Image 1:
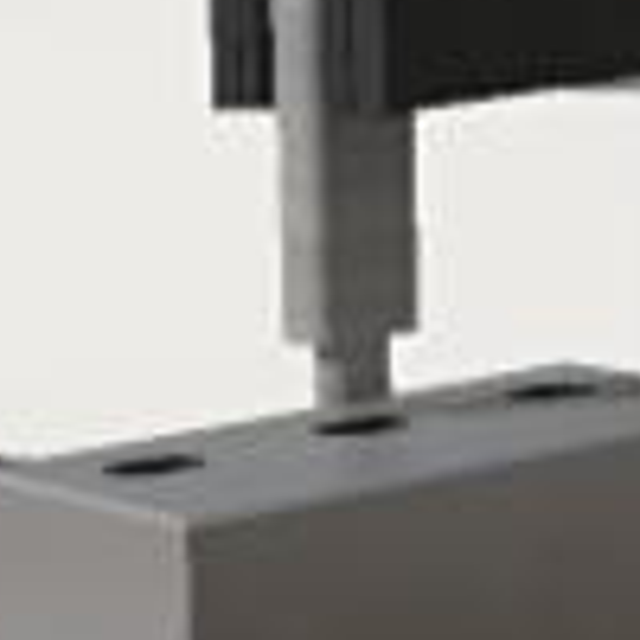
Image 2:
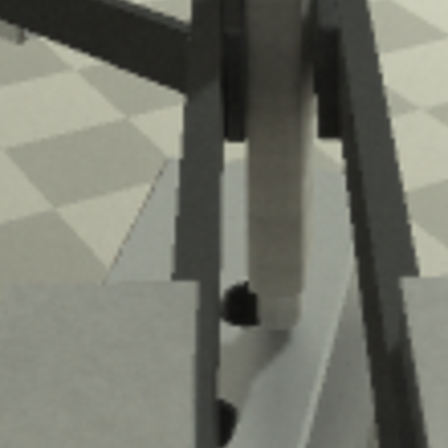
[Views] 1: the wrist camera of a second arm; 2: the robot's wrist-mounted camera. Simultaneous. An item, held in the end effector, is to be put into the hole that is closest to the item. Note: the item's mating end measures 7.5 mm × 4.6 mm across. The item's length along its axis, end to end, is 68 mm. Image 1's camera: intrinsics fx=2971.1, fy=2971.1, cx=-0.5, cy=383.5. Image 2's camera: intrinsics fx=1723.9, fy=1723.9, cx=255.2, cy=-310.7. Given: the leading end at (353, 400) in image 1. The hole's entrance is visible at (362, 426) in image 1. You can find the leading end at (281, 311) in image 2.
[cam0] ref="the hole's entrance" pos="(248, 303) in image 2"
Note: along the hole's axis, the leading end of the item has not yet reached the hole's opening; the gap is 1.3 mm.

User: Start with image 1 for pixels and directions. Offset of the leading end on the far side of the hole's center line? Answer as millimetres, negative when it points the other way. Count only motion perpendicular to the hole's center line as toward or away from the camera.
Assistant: 5.2
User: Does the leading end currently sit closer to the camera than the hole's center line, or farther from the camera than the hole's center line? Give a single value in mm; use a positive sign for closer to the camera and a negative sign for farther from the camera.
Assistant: -5.2
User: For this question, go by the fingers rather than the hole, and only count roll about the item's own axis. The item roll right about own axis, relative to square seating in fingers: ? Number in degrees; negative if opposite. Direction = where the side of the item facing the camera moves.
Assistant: -9
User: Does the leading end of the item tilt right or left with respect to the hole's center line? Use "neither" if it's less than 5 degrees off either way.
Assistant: neither
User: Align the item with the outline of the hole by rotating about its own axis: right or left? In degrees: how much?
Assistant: 3 degrees left
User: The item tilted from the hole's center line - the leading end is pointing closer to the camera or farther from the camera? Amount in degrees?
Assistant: 0 degrees
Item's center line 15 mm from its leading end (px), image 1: (349, 229)
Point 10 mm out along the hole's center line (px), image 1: (359, 310)
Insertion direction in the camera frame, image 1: [0.04, 0.98, 0.17]
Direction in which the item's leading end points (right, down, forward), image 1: [0.05, 0.98, 0.17]
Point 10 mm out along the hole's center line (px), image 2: (247, 222)
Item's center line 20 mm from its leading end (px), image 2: (280, 144)
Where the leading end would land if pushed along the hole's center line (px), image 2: (281, 322)
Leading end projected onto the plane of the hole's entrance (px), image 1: (354, 415)
